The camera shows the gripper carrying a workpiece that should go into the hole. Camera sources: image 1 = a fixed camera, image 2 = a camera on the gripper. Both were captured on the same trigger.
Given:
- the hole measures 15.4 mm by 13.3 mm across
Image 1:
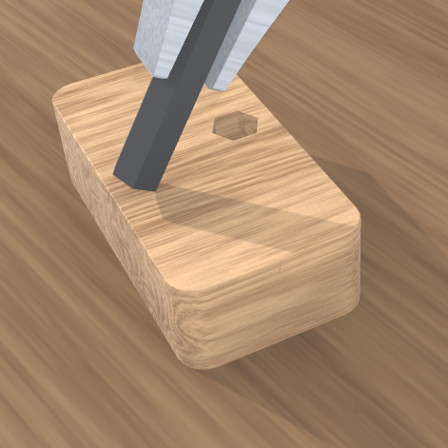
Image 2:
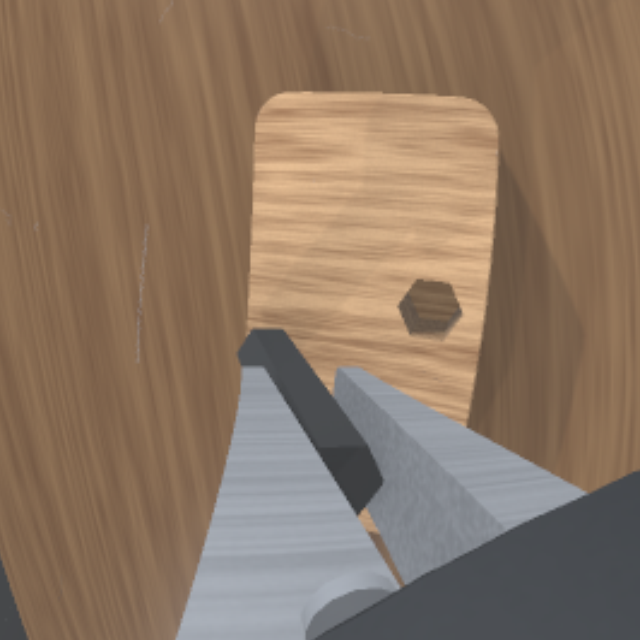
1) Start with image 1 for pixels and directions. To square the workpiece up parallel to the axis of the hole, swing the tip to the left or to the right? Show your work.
Tip at (135, 177)
50 mm back along its center line: (205, 16)
If it were straight, that would be at (106, 16)
The difference has a component of 97.9 px to the right
At about 4.03 px/mm, that's 97.9 / 4.03 = 24.3 mm
Its back end leans asin(24.3 / 50) = 29° that way, so its tip points to the left
So: right
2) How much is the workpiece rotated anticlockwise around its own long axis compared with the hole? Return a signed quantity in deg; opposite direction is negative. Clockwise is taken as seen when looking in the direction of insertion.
0
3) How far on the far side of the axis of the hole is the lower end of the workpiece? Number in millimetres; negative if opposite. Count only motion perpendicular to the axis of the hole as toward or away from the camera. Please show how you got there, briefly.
Tip at (135, 177), hole at (235, 125)
Gap along the axis ≈ 4.8 mm
Pushed straight in, it lands at (138, 190)
Its miss has a component of 53.4 px nearer to the camera
Scale that way ≈ 2.07 px/mm
Offset = 53.4 / 2.07 = 25.8 mm
So: -25.8
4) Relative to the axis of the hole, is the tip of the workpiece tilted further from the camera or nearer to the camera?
nearer
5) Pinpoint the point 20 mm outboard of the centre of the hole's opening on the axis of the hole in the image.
(230, 68)
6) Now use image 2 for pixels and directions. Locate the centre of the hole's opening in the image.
(430, 310)
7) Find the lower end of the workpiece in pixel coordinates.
(266, 353)
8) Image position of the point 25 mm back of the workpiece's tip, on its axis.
(287, 392)
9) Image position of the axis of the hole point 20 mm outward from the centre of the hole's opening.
(422, 329)
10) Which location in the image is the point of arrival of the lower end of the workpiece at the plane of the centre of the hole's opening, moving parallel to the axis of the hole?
(272, 348)
